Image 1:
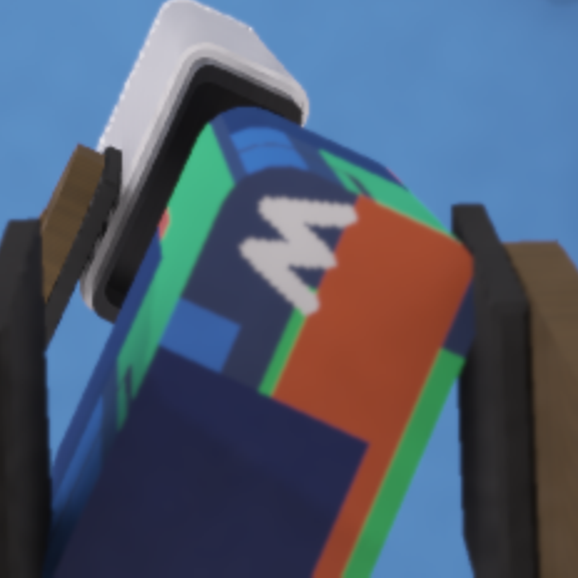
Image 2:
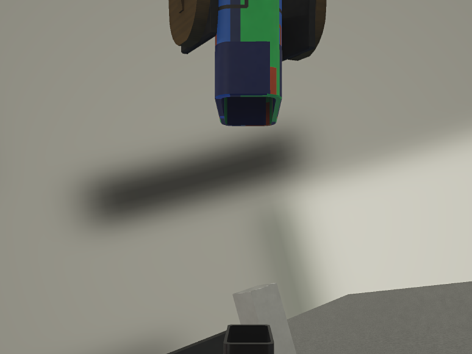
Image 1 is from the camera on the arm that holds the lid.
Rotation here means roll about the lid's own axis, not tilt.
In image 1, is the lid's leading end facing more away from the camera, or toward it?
Away
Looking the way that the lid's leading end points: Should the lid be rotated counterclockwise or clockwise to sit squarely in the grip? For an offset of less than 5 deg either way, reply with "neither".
Counterclockwise
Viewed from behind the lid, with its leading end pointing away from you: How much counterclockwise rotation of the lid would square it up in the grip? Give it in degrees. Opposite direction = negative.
27
